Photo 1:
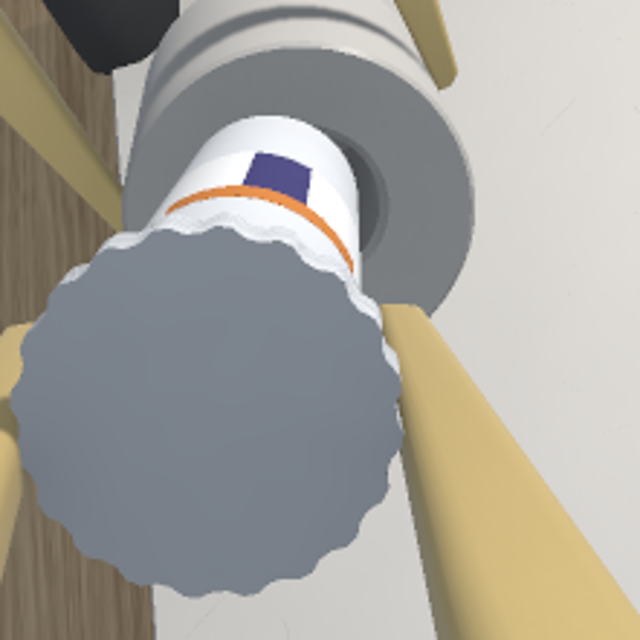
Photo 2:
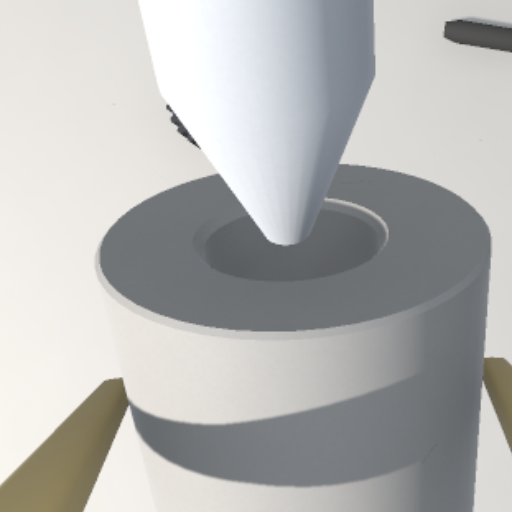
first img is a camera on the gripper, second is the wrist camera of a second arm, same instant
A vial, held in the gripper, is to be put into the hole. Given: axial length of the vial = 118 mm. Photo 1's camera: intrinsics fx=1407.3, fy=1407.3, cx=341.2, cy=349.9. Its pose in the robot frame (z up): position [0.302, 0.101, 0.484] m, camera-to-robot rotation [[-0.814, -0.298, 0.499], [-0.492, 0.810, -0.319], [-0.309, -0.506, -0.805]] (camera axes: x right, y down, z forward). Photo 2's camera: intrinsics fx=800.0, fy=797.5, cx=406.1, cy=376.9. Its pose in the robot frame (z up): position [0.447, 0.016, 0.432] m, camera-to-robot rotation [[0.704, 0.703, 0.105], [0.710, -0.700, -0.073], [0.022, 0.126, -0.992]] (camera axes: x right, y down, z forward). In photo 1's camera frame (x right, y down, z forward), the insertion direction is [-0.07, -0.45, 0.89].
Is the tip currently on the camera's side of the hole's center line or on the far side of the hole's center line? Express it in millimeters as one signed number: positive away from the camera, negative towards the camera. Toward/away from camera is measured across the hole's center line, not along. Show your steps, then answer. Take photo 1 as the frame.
Photo 1: tip at (278, 177), hole at (301, 209)
Photo 2: tip at (287, 231), hole at (291, 234)
Let g be the gap along the axis, d the offset away from photo 1's camera, and s the offset to the right in photo 1
s ≈ -3.3 mm
In photo 1 it looks -5.6 mm out along the axis: 0.36 g + 0.93 d + 0.02 s = -5.6
In photo 2 it looks 0.5 mm out along the axis: 0.91 g + 0.38 d + 0.19 s = 0.5
Solving: g = 4.4 mm, d = -7.7 mm
Answer: -7.7

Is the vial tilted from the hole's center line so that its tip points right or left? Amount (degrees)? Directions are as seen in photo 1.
3 degrees right

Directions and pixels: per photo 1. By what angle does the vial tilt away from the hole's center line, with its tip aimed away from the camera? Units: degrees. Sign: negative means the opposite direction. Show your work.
Tip at (278, 177)
50 mm back along its center line: (259, 242)
If it were straight, that would be at (288, 306)
The difference has a component of 63.9 px towards the camera
At about 7.13 px/mm, that's 63.9 / 7.13 = 9.0 mm
Its tail end leans asin(9.0 / 50) = 10° that way, so its tip points away from the camera
Answer: +10
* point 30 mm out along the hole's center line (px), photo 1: (309, 282)
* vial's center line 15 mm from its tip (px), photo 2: (275, 133)
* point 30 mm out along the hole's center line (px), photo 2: (272, 23)
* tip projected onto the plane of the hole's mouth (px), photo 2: (290, 259)
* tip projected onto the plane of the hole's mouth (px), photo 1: (277, 168)
